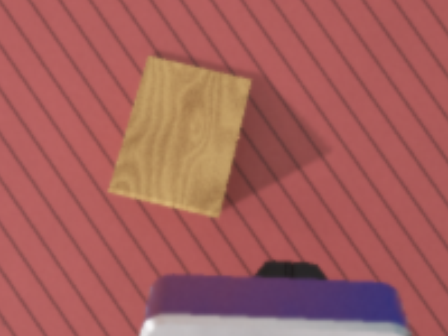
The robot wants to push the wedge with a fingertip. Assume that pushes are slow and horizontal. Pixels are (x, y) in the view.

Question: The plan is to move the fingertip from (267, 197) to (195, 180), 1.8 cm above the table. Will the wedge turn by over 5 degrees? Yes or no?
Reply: Yes
